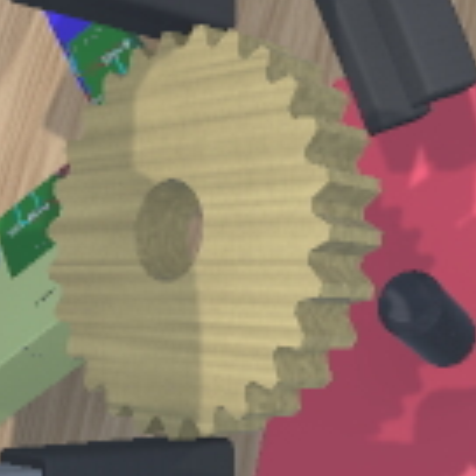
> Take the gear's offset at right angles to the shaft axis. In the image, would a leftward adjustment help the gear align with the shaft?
No
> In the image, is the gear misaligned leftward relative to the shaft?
Yes
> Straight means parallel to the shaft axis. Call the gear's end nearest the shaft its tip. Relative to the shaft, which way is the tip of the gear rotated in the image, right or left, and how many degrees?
Right, 17 degrees
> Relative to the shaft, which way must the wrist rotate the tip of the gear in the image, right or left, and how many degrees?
Left, 17 degrees
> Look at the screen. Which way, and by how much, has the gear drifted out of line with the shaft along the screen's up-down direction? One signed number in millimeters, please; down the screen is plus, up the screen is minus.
+5.9 mm
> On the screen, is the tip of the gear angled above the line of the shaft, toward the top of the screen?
Yes
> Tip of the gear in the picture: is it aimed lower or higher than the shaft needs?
higher
